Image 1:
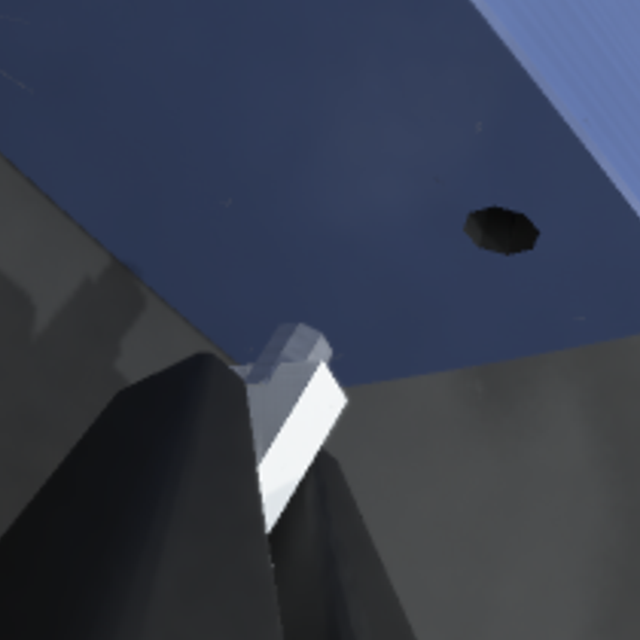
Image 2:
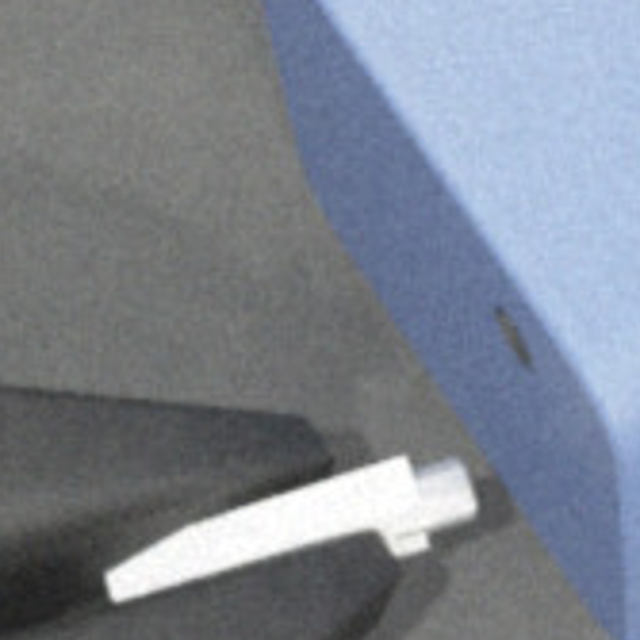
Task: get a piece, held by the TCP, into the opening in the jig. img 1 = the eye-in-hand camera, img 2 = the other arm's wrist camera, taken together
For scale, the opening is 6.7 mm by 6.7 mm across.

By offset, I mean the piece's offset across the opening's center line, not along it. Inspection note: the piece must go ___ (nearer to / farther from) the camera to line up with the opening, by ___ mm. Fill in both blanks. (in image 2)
Nearer to, 19.2 mm
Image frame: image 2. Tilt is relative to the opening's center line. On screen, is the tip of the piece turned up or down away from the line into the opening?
down
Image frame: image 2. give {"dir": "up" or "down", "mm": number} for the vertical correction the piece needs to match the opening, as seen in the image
{"dir": "up", "mm": 10.6}
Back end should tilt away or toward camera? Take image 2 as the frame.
toward
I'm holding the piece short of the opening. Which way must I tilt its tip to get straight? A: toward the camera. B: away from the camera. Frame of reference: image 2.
B
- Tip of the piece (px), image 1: [303, 343]
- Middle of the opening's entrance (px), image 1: [501, 231]
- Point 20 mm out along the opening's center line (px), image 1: [456, 422]
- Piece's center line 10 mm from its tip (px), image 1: [260, 415]
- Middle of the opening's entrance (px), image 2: [513, 337]
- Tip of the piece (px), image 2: [467, 487]
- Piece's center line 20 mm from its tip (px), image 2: [280, 545]
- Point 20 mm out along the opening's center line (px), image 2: [330, 438]
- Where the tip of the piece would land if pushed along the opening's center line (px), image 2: [531, 451]
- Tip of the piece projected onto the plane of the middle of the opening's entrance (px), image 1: [324, 281]
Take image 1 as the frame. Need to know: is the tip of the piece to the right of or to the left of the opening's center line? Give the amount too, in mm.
14.9 mm left
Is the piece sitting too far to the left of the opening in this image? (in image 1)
Yes
